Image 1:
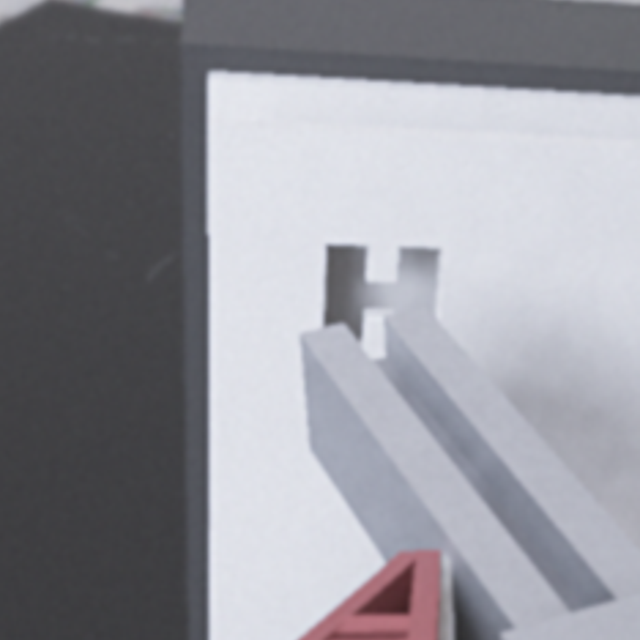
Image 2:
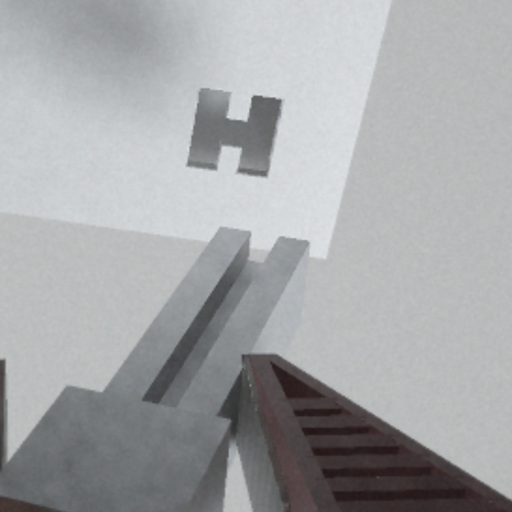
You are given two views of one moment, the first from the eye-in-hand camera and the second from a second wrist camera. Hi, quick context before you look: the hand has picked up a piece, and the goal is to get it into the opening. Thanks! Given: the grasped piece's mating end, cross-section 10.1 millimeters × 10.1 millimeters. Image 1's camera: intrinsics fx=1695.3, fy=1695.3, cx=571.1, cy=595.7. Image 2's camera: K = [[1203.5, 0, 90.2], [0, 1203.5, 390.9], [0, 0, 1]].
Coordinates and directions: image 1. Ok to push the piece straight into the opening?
Not yet. Swing the piece's tail end 16° to the left and 4° nearer to the camera, pivoting on its tip. Twist it 6° clockwise, as seen from its tail end. Move the piece 0.002 m to the right and 0.006 m further from the camera. Then slide it straight in.
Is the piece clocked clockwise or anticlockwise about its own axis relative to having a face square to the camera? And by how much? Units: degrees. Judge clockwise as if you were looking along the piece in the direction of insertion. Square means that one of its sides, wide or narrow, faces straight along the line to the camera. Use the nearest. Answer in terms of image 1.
Clockwise, 29°
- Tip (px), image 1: [366, 378]
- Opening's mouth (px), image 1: [381, 300]
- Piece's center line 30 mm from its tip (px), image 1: [531, 593]
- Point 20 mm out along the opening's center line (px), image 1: [402, 405]
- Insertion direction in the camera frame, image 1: [-0.18, -0.57, 0.80]
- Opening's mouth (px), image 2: [234, 133]
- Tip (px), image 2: [261, 275]
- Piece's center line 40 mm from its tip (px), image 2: [147, 466]
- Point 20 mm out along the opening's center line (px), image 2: [236, 198]
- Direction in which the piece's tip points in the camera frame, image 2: [0.35, -0.49, 0.80]
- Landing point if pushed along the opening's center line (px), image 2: [254, 179]
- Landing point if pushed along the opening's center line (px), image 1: [343, 239]
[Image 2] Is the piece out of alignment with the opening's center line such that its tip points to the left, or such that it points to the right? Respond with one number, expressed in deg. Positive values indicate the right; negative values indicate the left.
+16
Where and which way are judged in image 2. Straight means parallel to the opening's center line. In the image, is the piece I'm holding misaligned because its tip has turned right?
Yes
